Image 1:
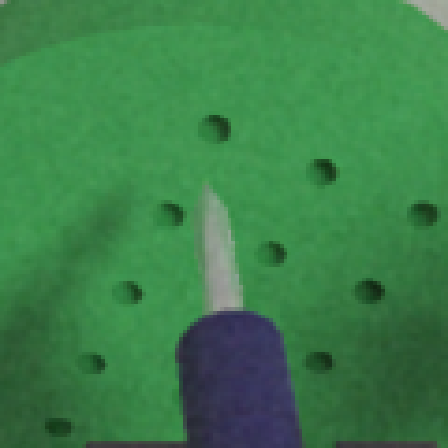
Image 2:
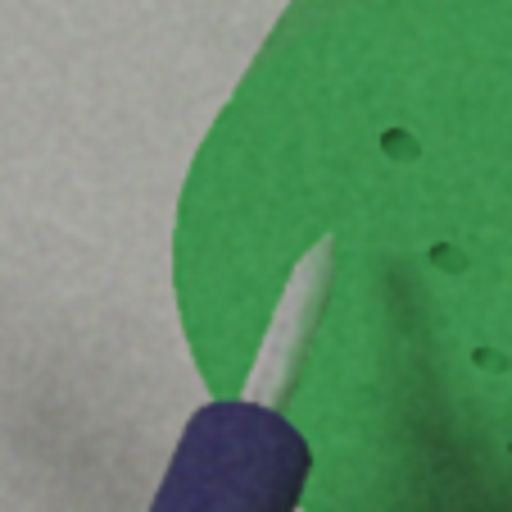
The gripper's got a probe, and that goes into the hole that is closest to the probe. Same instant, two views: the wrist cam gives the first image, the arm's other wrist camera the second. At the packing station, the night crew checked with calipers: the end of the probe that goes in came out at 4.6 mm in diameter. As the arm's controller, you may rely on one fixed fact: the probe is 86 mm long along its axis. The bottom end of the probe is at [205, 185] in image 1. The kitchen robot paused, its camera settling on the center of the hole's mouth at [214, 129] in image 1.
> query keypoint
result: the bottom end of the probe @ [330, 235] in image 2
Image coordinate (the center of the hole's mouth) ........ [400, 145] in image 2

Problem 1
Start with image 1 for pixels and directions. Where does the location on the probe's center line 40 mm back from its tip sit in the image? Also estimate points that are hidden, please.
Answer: [237, 398]

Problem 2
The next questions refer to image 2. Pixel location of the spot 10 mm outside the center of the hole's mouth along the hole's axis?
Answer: [373, 201]

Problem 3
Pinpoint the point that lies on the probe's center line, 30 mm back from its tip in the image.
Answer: [254, 431]

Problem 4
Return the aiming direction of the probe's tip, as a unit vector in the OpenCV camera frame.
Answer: [0.28, -0.76, 0.58]

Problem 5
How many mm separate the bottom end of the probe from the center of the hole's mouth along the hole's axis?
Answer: 18.3 mm

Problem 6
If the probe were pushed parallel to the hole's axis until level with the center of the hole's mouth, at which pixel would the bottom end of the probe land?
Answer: [383, 130]

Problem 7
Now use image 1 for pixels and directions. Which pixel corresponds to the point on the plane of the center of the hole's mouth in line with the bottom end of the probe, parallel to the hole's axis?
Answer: [212, 113]

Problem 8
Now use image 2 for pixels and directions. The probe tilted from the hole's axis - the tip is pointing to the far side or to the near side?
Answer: Far side

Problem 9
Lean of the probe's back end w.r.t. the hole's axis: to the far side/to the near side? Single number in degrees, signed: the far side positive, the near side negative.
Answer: -7

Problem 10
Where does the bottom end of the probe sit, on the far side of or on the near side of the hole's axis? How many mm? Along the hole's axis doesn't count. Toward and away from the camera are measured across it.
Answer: Near side, 0.9 mm

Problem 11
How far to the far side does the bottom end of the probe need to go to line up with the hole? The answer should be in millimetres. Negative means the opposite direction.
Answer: +0.9

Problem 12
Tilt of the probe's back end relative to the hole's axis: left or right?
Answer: Right

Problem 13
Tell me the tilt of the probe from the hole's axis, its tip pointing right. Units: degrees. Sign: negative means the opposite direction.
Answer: -3

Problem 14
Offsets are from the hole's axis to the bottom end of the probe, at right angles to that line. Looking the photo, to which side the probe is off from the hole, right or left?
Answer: Left

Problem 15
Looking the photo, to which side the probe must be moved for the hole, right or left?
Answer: Right
